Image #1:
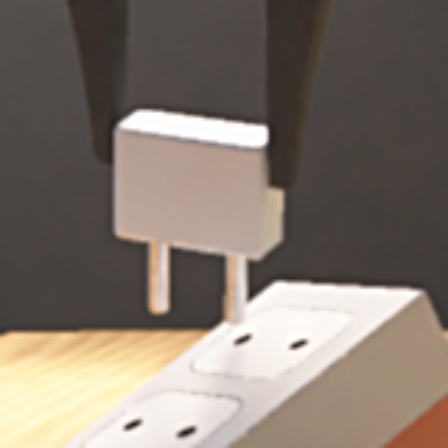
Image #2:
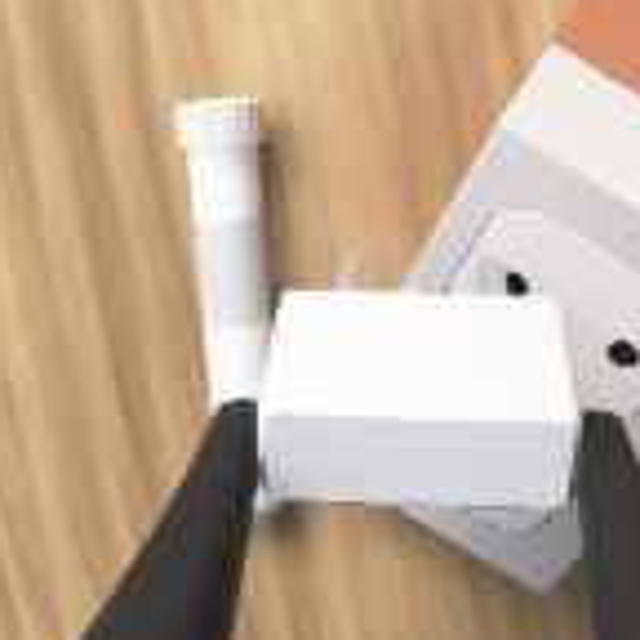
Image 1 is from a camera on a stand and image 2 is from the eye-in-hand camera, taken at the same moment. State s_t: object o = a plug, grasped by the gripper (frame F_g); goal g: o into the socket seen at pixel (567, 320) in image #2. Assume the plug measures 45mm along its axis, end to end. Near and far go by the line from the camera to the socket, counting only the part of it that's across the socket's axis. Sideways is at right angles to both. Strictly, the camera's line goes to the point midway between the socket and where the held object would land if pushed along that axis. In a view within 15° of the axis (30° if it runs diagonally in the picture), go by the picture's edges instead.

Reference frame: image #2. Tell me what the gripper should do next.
Tilt the plug's rear end 16.2° to the left and 17.6° away from the viewer, pivoting on its tip. Turn it 23.8° clockwise, as seen from its rear end. Move the plug 21.6 mm to the right. Then slide it straight in.
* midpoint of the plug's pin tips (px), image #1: [196, 316]
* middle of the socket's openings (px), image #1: [270, 341]
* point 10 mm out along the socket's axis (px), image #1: [252, 303]
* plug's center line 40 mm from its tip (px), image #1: [198, 150]
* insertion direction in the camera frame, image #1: [0.45, 0.85, 0.26]
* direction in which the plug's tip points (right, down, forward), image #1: [0.06, 0.93, 0.36]
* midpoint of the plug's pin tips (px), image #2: [423, 267]
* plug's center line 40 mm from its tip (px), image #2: [419, 434]
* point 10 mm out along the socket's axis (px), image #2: [546, 364]
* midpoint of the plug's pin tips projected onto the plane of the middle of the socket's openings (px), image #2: [438, 243]
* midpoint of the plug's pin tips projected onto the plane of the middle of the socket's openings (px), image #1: [207, 338]
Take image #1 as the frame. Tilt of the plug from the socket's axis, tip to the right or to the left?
left
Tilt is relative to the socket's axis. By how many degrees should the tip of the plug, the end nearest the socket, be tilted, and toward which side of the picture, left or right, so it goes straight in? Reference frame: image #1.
23.5° to the right
